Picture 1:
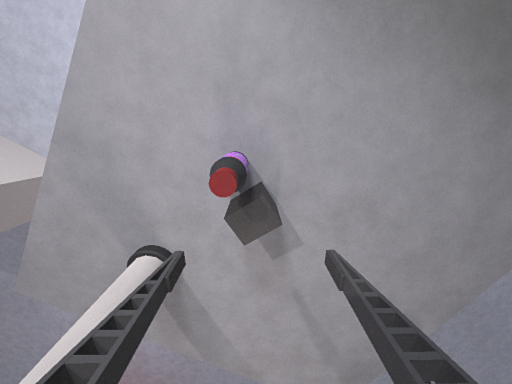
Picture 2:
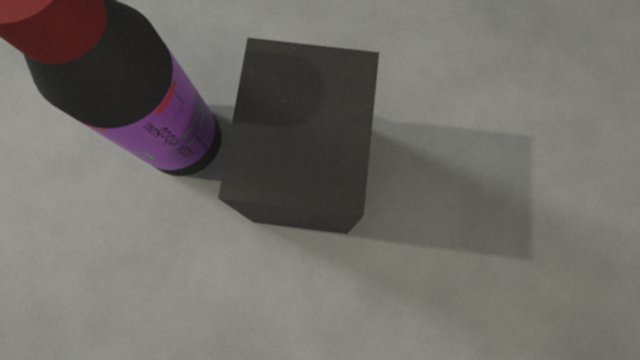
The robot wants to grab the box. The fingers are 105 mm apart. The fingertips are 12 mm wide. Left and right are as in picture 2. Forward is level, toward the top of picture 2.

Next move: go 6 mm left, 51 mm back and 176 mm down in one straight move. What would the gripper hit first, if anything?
The box
